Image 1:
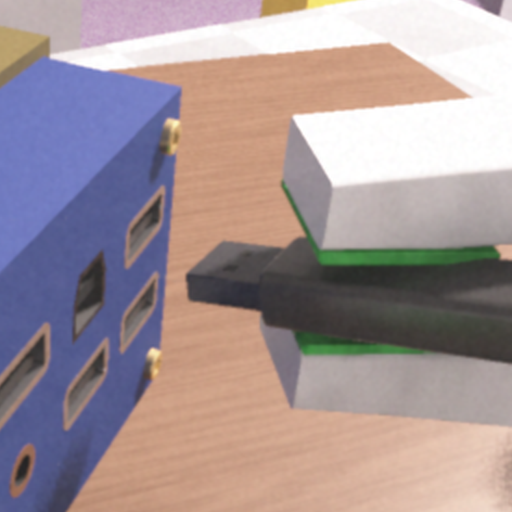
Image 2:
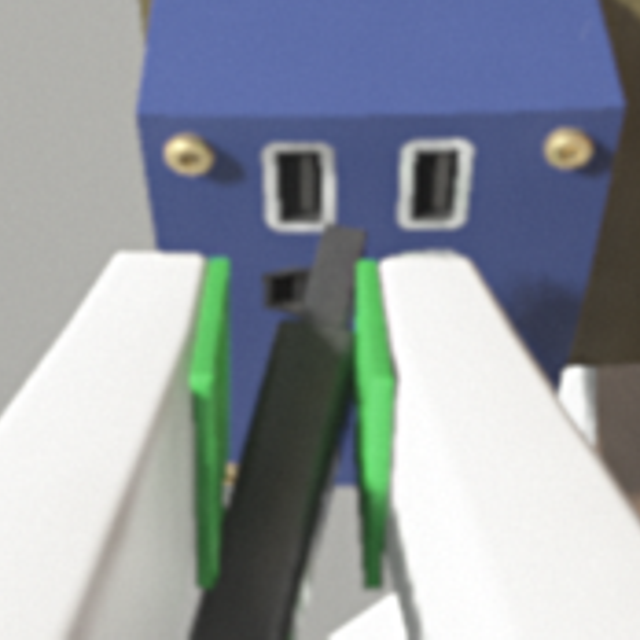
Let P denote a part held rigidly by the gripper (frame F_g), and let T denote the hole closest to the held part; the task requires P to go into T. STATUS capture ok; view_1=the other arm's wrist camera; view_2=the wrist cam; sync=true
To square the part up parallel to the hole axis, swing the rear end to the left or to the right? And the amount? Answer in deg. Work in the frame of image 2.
12.5 degrees right

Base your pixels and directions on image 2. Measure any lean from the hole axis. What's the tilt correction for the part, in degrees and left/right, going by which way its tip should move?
12.5° left

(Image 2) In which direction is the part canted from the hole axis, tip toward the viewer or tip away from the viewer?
Toward

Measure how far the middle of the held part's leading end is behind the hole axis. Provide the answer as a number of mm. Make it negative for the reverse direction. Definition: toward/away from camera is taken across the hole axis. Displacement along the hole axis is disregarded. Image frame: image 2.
0
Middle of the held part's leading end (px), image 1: [205, 270]
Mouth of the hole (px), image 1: [145, 226]
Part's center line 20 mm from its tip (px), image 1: [333, 287]
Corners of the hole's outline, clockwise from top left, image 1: [161, 192], [159, 222], [127, 262], [129, 230]
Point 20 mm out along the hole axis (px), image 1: [277, 259]
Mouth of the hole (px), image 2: [299, 188]
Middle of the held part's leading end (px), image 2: [344, 253]
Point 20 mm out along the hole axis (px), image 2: [297, 335]
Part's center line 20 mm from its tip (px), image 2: [302, 421]
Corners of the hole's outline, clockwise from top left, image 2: [274, 150], [322, 150], [323, 223], [278, 223]
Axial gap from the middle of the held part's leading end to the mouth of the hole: 10 mm
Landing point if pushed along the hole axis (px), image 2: [343, 186]
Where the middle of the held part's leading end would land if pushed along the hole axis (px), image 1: [143, 254]
